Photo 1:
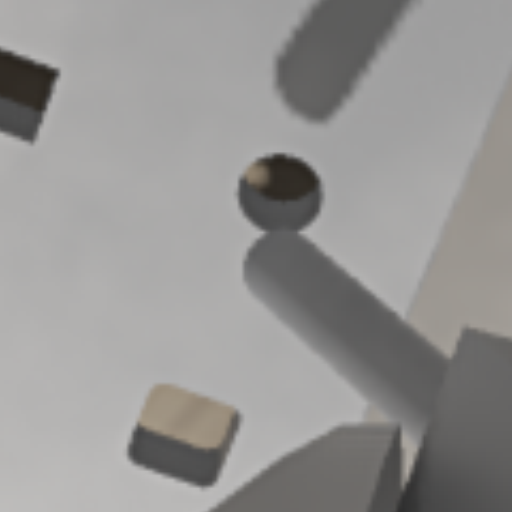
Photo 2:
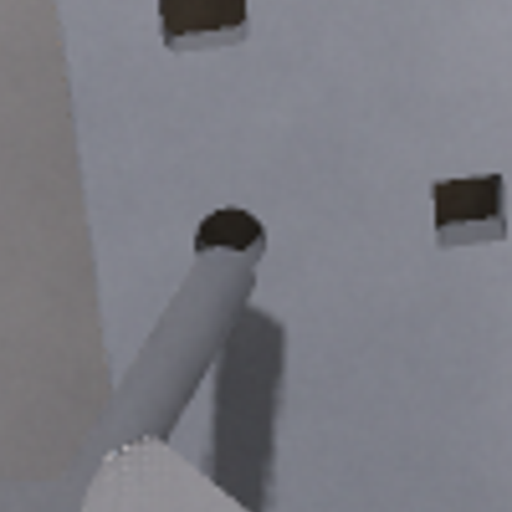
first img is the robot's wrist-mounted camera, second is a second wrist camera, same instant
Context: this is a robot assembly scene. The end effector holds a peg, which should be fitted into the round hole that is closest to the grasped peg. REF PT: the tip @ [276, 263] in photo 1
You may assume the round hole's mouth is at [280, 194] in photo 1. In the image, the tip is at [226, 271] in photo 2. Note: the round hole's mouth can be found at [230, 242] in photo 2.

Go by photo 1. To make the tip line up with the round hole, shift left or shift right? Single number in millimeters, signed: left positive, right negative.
+0.2
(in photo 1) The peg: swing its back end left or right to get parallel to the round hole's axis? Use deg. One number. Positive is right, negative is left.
-21
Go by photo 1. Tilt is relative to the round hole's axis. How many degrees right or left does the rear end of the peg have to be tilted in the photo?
21° left.
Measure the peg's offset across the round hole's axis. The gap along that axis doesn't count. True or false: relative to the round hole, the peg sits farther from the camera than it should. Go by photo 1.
True
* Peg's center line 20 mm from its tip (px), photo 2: [144, 407]
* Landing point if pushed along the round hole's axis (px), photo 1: [281, 207]
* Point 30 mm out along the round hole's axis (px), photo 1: [263, 370]
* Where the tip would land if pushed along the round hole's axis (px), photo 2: [224, 233]
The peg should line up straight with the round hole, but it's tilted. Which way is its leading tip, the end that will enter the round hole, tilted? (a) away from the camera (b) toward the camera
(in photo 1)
a
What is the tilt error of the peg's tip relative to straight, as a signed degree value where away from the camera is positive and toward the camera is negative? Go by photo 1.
+5°
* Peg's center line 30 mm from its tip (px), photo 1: [456, 422]
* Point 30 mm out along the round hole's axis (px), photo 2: [238, 365]
